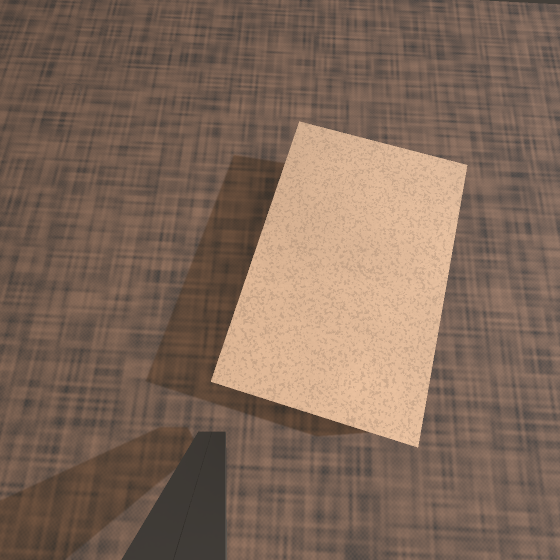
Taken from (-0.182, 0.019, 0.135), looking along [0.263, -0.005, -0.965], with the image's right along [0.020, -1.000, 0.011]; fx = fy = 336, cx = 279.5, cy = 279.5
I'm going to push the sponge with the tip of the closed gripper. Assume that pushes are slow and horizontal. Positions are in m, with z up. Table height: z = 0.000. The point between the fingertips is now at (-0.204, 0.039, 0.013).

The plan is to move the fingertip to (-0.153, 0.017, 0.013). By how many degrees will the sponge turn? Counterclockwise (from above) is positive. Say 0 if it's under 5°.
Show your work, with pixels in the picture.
The push goes from (213, 441) to (282, 292).
In the picture, it goes mostly up.
The center of mass is at (343, 274).
The push's line passes left of the center of mass.
Pushing up, left of the center of mass, turns it clockwise.
Answer: -13

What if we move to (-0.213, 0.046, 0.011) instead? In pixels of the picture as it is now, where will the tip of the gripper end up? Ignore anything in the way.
(190, 467)

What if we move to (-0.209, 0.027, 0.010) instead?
(249, 452)

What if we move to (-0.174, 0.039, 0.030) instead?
(210, 343)
